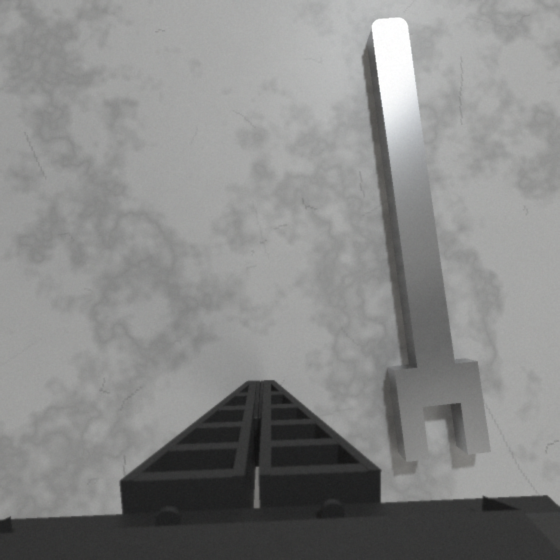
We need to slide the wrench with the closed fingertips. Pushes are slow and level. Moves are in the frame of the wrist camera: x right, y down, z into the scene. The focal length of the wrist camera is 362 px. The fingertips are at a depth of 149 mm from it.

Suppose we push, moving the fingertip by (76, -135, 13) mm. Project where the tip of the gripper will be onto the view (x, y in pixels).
(431, 91)

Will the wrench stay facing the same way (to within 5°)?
No.

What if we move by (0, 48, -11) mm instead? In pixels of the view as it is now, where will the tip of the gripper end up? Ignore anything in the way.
(259, 535)
